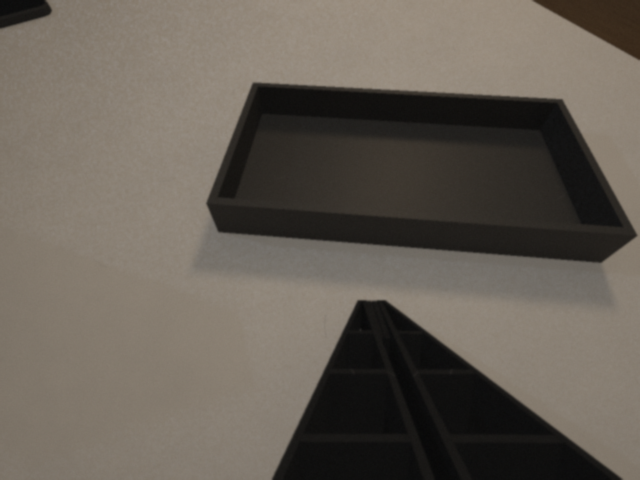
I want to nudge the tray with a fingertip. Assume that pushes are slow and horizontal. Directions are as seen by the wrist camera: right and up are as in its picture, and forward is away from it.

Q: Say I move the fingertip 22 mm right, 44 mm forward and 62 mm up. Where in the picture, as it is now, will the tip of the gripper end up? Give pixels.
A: [399, 178]

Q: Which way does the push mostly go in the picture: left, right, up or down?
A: up

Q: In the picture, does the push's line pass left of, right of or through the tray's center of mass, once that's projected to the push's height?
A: Through it

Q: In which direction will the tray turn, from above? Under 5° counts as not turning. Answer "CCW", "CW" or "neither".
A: neither
